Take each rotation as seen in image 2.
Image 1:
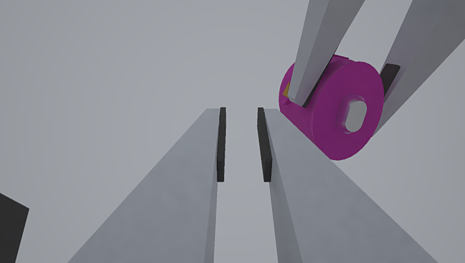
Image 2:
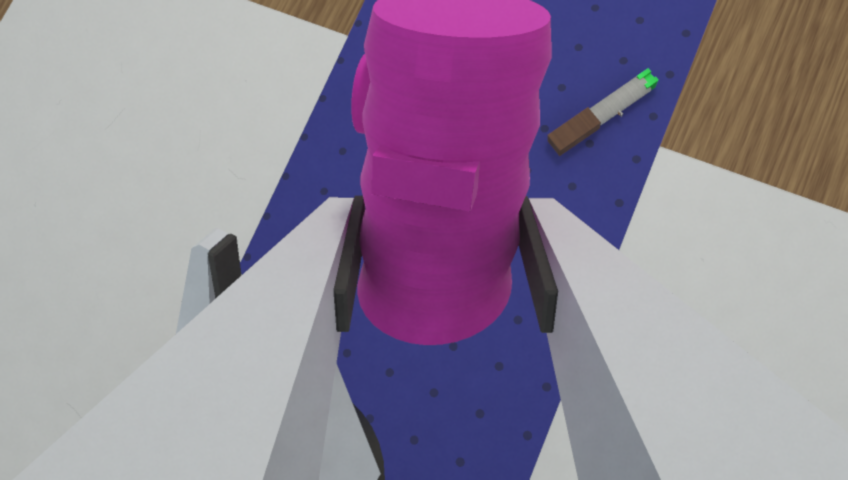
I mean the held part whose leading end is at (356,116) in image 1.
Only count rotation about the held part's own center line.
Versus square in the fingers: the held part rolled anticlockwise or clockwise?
Clockwise

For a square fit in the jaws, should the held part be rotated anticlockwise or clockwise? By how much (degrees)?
13.3° anticlockwise

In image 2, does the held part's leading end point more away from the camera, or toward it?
Away
